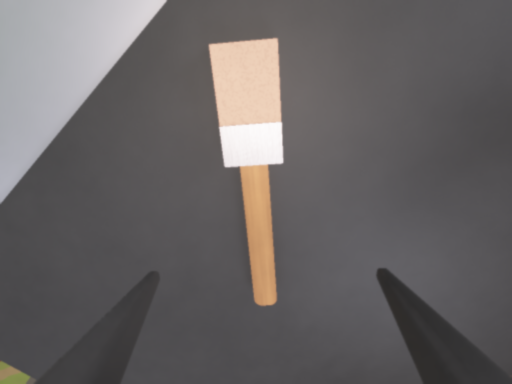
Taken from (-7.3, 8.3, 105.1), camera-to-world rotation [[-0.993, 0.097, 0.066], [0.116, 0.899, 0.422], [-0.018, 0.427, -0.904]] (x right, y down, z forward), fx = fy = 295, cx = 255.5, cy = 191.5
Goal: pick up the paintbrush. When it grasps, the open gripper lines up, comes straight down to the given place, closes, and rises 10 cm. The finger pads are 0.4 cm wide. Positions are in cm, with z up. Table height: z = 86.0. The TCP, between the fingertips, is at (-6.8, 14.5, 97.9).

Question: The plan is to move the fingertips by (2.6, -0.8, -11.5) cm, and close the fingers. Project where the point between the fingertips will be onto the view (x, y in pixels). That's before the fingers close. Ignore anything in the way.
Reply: (223, 149)

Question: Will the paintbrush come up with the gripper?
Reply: No
